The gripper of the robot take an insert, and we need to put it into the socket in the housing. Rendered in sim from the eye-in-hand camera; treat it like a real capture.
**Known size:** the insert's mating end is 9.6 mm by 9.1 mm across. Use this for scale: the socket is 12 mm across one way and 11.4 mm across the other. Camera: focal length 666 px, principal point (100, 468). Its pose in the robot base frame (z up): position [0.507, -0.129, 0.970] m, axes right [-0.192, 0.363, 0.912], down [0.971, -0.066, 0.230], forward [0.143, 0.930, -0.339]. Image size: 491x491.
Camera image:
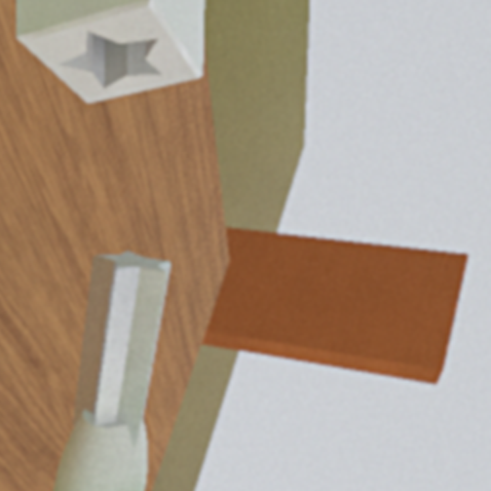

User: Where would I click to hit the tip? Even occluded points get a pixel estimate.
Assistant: (135, 261)

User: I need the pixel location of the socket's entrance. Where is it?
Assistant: (114, 60)

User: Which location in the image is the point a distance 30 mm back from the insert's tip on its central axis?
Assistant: (101, 477)

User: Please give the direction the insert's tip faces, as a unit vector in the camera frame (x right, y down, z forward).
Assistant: [0.13, -0.85, -0.51]

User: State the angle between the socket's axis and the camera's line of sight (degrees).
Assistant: 63°

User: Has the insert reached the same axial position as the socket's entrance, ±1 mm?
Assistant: no

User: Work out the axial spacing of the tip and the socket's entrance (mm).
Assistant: 20.5 mm

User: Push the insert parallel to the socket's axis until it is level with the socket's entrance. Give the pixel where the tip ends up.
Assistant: (137, 79)

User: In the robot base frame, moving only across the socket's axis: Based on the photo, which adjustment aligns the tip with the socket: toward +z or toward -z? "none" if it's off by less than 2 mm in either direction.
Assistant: none

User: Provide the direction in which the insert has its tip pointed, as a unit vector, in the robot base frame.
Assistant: [-0.92, -0.37, 0.09]

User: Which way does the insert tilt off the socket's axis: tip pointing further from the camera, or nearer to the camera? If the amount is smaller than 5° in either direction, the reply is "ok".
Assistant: nearer

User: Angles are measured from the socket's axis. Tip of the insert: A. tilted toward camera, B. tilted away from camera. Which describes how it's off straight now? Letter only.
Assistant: A

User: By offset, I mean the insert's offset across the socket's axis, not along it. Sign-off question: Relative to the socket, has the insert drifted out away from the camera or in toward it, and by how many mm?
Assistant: Out away from the camera, 4.0 mm

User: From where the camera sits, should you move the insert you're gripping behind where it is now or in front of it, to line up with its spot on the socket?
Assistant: In front

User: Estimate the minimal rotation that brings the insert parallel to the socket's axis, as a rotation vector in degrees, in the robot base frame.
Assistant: [4, -16, -21]

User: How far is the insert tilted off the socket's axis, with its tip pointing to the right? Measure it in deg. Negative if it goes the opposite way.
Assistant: 8
